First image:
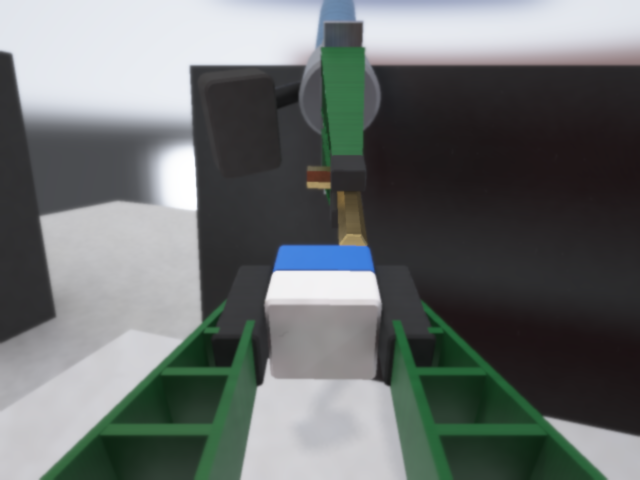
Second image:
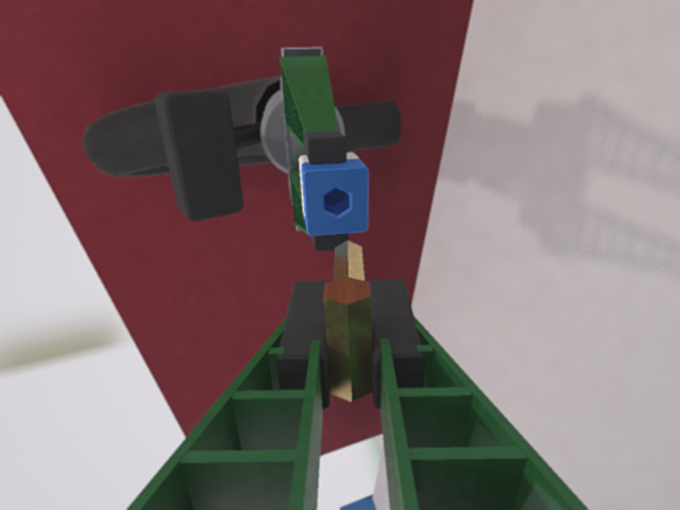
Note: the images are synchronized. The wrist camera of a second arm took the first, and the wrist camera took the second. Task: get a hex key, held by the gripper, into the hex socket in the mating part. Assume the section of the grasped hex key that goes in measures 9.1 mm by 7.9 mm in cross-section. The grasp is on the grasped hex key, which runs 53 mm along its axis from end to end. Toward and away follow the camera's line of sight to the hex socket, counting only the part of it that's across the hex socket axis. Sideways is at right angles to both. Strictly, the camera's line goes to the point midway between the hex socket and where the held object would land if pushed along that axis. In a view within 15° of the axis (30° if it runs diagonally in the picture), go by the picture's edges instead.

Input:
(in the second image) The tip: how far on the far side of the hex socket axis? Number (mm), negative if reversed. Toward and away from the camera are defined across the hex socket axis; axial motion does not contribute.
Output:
+8.5
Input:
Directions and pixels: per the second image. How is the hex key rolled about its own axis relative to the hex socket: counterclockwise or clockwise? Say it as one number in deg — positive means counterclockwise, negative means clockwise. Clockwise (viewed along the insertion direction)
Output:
+1.2
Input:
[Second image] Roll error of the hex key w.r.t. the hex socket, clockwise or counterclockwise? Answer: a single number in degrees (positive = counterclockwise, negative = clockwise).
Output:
+1.2
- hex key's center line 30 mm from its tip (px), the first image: (349, 199)
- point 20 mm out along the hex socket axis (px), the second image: (346, 224)
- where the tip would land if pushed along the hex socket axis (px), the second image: (338, 227)
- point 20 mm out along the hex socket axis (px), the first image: (325, 246)
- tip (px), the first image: (353, 245)
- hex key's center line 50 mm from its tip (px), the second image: (350, 372)
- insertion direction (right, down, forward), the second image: [-0.16, -0.43, 0.89]
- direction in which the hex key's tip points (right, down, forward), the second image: [0.00, -0.44, 0.90]
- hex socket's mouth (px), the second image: (337, 202)
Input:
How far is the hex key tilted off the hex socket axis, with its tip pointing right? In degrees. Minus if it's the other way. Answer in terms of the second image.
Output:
+8.6
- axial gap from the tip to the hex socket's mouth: 21.0 mm
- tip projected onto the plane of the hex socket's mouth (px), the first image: (358, 281)
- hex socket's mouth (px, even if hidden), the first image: (324, 281)
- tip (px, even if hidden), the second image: (348, 253)
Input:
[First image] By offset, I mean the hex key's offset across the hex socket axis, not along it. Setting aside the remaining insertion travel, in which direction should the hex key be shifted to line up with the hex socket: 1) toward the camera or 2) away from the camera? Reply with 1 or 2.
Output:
1
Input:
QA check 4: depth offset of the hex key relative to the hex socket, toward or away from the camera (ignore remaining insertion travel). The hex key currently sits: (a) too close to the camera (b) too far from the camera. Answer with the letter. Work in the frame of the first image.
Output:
b
